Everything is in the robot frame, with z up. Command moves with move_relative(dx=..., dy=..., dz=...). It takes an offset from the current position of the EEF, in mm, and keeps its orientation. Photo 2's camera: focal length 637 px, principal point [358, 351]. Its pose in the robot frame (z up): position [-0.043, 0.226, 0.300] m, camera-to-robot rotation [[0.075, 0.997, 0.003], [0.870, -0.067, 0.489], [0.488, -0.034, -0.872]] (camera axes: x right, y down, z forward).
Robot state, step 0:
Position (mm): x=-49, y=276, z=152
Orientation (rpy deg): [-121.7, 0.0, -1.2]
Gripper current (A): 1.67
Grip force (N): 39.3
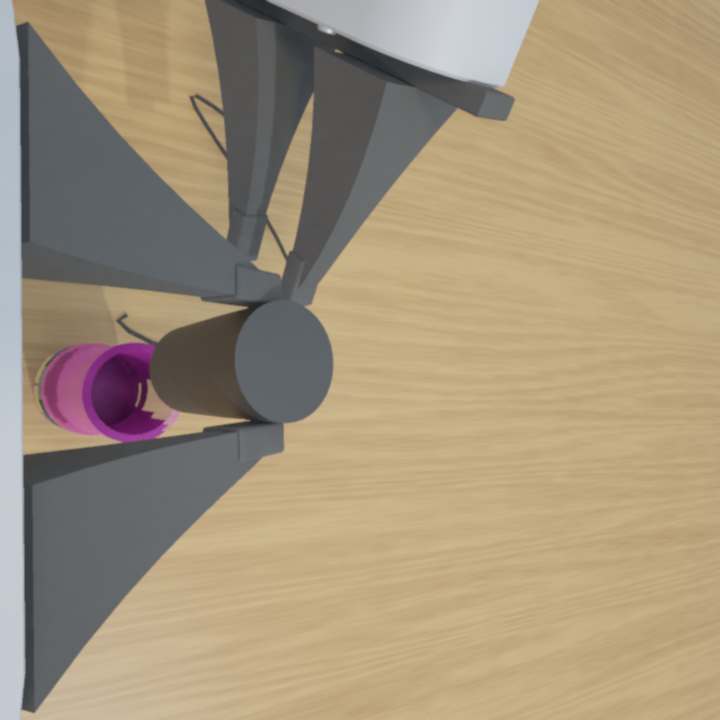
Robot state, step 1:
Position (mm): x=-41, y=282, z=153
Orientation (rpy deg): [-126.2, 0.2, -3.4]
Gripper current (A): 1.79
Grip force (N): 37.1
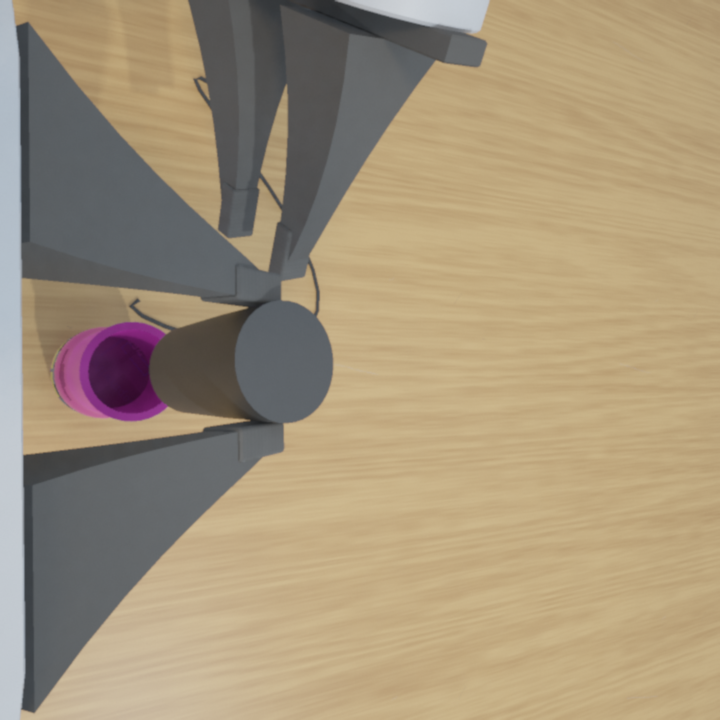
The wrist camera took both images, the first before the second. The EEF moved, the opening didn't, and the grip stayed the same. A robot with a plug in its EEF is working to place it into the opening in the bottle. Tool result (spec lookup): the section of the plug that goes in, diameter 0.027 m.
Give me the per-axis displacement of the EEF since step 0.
x=8, y=6, z=1
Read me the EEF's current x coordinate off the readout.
-41
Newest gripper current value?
1.79 A
